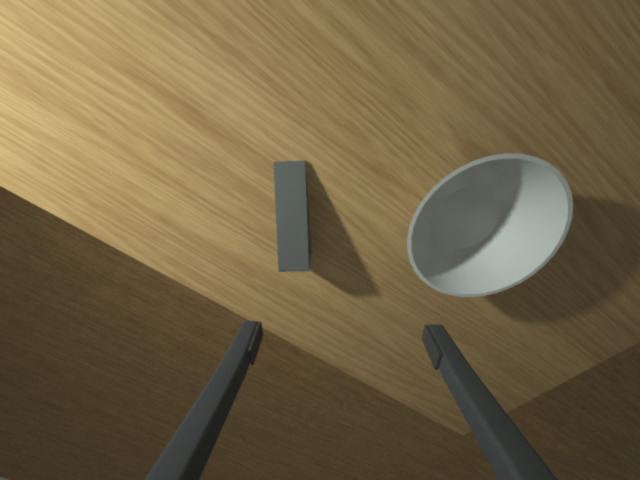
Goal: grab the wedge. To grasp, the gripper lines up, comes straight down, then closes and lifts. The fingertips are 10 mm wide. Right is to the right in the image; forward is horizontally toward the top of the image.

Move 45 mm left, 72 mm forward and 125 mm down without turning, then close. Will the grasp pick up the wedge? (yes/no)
no
